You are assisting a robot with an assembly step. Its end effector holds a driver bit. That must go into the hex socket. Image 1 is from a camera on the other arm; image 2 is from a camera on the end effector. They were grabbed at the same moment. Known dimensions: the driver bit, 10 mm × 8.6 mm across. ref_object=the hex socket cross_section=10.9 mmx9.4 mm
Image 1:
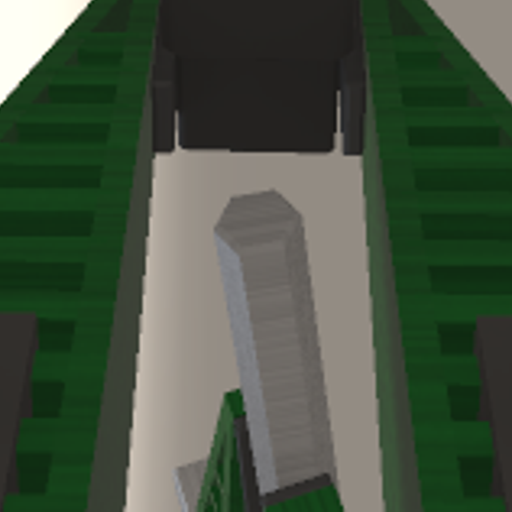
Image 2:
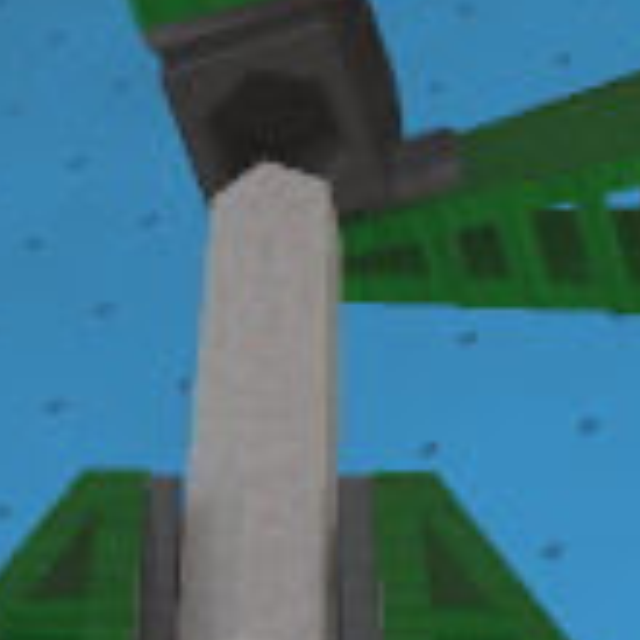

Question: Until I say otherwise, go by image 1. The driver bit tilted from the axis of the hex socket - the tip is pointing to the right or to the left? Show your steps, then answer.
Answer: Tip at (257, 218)
30 mm back along its center line: (284, 394)
If it were straight, that would be at (255, 408)
The difference has a component of 29.2 px to the right
At about 8.35 px/mm, that's 29.2 / 8.35 = 3.5 mm
Its back end leans asin(3.5 / 30) = 7° that way, so its tip points to the left
Answer: left
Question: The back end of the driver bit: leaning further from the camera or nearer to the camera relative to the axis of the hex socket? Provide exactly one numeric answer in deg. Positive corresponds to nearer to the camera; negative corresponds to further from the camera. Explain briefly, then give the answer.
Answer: Tip at (257, 218)
30 mm back along its center line: (284, 394)
If it were straight, that would be at (255, 408)
The difference has a component of 12.3 px further from the camera
At about 6.96 px/mm, that's 12.3 / 6.96 = 1.8 mm
Its back end leans asin(1.8 / 30) = 3° that way, so its tip points nearer to the camera
Answer: -3
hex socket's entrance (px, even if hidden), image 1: (258, 107)
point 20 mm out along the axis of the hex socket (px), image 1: (257, 248)
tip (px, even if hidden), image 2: (276, 214)
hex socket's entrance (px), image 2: (276, 138)
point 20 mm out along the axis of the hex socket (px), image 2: (276, 240)
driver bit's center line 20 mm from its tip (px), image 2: (269, 366)
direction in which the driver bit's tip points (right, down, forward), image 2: [0.02, -0.48, 0.88]
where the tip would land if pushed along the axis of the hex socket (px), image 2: (276, 137)
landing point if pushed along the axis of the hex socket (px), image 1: (258, 107)
